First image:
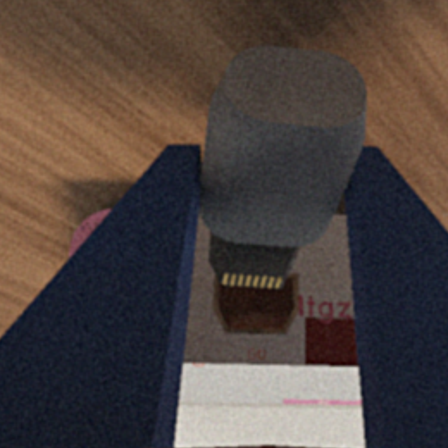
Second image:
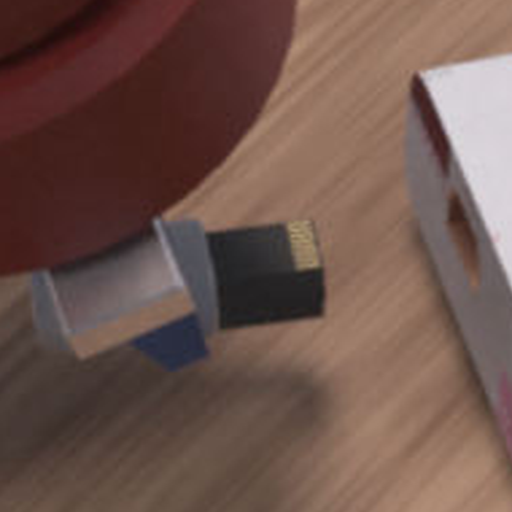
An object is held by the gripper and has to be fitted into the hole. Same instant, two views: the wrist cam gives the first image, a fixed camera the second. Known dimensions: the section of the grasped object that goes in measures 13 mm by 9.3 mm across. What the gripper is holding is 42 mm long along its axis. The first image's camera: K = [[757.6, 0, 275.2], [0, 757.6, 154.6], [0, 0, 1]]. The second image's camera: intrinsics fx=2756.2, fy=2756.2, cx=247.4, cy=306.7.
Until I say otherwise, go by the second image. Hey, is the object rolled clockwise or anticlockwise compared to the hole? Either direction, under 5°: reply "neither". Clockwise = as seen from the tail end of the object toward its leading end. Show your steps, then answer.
Across its leading end, its midline runs from [309, 228] to [325, 297]
Matched to the hole, that would run from [309, 228] to [325, 297]
So it's rolled about 0°
Answer: neither
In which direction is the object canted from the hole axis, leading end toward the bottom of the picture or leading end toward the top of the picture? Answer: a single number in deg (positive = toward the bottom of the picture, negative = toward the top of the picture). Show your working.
Leading end at [317, 262]
30 mm back along its center line: [113, 288]
If it were straight, that would be at [117, 304]
The difference has a component of 15.9 px toward the top of the picture
At about 6.93 px/mm, that's 15.9 / 6.93 = 2.3 mm
Its tail end leans asin(2.3 / 30) = 4° that way, so its leading end points toward the bottom of the picture
Answer: +4
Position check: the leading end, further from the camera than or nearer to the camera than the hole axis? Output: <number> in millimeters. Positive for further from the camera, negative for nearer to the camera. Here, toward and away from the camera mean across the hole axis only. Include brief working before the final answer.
The second image: leading end at [317, 262], hole at [464, 237]
The first image: leading end at [251, 259], hole at [256, 302]
Let g be the gap along the axis, d the offset away from the second image's camera, and s the offset downward in the second image
s ≈ -0.7 mm
In the second image it looks 21.6 mm out along the axis: 0.97 g + 0.25 d = 21.6
In the first image it looks 6.5 mm out along the axis: 0.39 g + 0.75 d + 0.53 s = 6.5
Solving: g = 23.0 mm, d = -2.8 mm
Answer: -2.8
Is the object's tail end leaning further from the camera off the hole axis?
Yes
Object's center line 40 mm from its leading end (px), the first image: [294, 95]
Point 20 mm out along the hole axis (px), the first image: [258, 252]
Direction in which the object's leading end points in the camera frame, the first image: [-0.14, 0.56, 0.81]
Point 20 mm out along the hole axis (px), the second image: [334, 264]
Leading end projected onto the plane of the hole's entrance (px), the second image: [468, 231]
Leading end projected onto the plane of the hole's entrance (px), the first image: [249, 316]
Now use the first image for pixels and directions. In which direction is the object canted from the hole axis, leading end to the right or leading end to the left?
Left
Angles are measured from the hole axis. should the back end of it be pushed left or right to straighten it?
left
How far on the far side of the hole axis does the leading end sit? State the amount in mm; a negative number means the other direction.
-2.8
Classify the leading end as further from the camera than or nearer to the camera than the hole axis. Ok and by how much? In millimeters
Nearer, 2.8 mm
